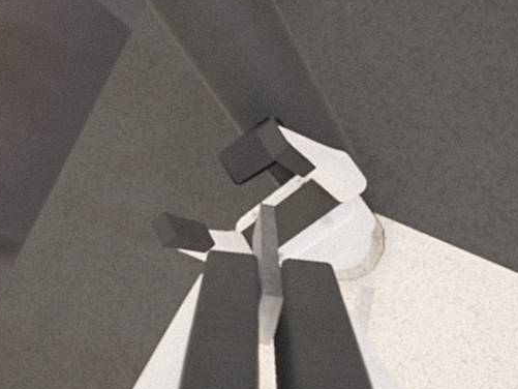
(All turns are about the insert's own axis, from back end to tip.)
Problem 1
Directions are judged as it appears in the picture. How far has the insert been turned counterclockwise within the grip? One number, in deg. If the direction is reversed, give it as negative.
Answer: -4.4
